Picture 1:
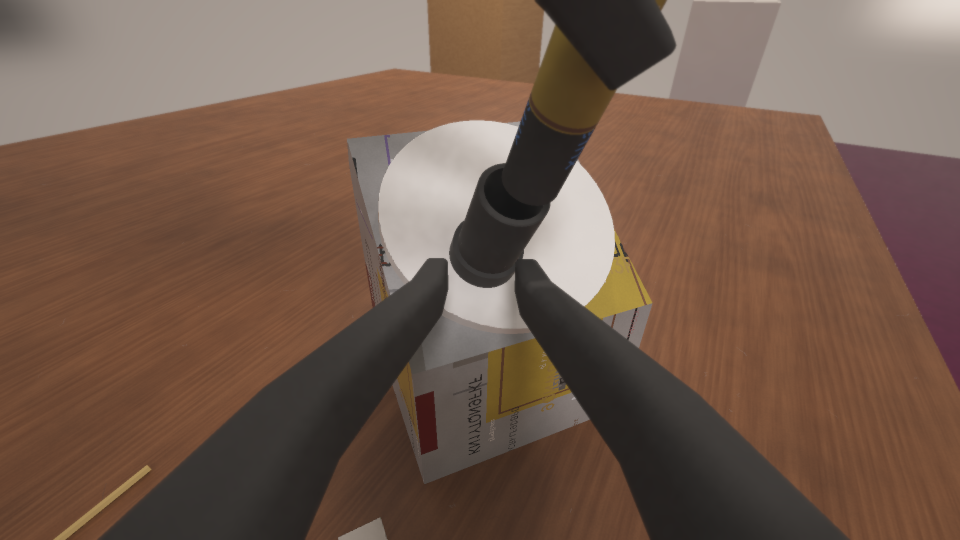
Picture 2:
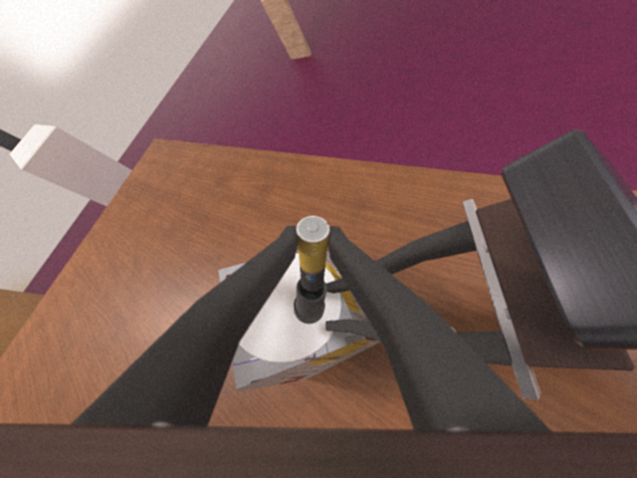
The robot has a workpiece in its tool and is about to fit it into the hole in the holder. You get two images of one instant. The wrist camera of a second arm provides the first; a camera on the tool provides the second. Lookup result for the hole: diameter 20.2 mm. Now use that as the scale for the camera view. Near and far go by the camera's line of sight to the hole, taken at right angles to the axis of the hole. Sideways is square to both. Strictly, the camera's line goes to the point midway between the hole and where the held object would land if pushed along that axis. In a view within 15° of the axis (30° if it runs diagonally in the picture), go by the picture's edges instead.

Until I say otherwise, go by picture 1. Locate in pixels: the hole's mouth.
(514, 192)

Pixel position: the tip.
(530, 182)

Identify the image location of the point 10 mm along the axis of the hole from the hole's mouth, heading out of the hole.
(524, 172)

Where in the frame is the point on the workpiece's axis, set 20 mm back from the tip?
(553, 132)

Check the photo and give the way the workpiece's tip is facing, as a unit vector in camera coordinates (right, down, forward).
[-0.20, 0.48, 0.85]

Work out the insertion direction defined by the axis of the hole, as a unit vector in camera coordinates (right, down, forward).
[-0.22, 0.43, 0.87]

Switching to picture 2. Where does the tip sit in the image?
(312, 280)

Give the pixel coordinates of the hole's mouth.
(311, 287)

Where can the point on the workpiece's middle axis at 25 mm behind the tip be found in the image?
(312, 264)

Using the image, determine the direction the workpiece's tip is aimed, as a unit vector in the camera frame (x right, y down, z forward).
[0.00, 0.60, 0.80]

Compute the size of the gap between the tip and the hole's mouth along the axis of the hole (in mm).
6.3 mm

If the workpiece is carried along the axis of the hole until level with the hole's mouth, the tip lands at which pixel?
(311, 284)

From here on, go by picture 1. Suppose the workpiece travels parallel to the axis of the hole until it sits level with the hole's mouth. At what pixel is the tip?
(523, 194)

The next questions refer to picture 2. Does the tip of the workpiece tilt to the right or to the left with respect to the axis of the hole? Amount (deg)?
right, 3°

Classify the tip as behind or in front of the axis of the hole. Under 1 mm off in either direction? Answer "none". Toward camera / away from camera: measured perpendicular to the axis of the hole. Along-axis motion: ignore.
behind

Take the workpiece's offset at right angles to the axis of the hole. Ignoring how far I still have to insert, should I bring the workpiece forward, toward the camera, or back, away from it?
I should bring it forward.

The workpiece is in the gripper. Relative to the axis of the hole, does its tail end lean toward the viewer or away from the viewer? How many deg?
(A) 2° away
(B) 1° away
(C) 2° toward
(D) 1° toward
C

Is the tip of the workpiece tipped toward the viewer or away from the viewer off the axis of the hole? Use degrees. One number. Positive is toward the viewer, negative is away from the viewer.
-2

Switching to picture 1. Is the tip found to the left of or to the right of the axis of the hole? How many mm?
right, 2.8 mm

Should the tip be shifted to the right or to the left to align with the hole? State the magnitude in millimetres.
left, 2.8 mm
